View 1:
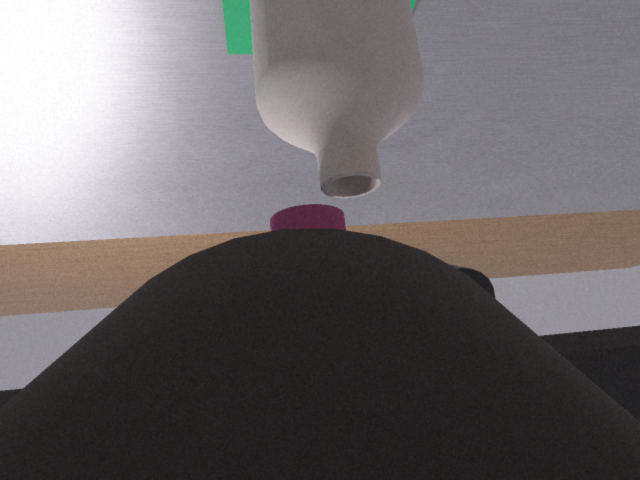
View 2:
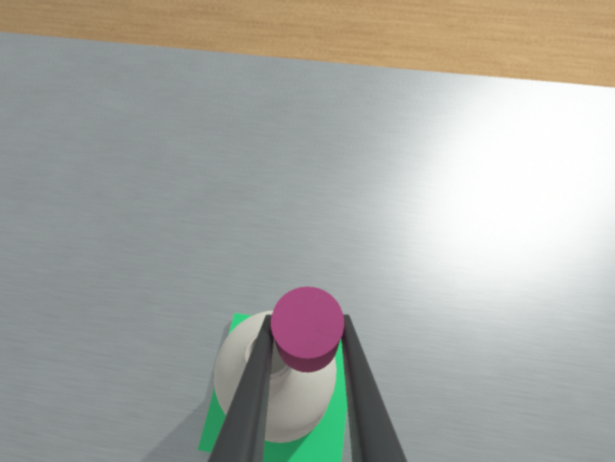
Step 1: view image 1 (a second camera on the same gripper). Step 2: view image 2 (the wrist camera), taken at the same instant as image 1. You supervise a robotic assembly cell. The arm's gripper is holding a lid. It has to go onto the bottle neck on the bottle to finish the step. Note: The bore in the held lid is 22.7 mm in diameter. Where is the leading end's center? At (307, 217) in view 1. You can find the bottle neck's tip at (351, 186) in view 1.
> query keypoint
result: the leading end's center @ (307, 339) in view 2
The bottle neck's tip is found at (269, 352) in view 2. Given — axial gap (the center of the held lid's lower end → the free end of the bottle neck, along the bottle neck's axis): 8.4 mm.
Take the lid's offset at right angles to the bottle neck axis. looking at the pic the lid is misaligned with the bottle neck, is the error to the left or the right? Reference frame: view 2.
to the right
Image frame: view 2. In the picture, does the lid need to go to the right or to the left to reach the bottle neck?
It needs to go to the left.
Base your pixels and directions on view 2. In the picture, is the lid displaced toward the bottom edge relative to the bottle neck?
No
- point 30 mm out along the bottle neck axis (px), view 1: (362, 272)
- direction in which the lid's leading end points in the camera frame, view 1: [-0.10, -0.95, 0.29]
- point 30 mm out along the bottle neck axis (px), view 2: (261, 332)
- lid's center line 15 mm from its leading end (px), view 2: (307, 329)
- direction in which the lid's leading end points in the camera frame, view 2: [0.00, 0.51, 0.86]
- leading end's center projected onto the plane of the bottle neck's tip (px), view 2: (307, 345)
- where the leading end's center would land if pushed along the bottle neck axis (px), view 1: (305, 195)
